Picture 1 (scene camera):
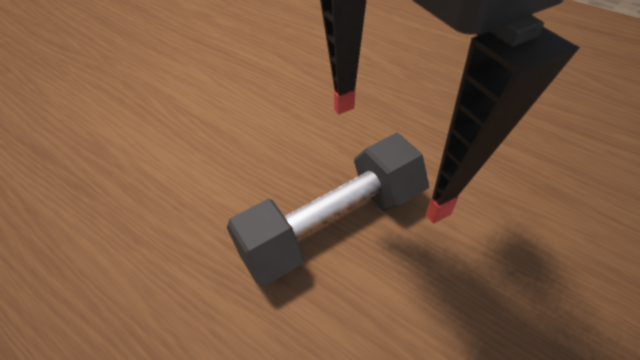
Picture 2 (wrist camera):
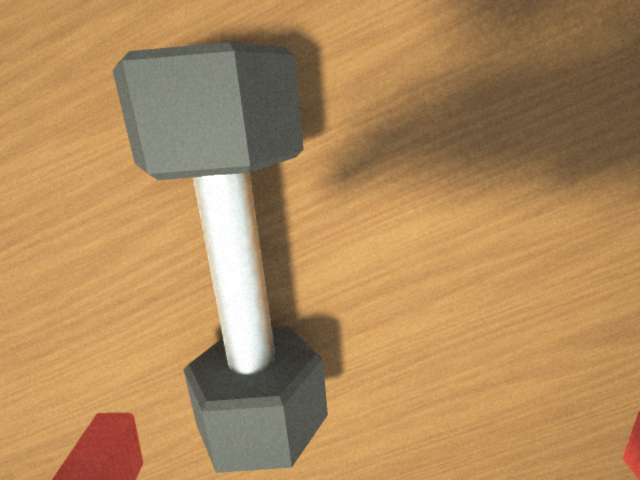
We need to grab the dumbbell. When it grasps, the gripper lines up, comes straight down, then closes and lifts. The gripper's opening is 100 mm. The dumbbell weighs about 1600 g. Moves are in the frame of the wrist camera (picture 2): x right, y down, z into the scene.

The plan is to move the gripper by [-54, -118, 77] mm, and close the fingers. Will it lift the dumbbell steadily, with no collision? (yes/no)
no

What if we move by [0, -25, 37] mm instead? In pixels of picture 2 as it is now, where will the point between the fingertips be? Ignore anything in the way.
[365, 290]
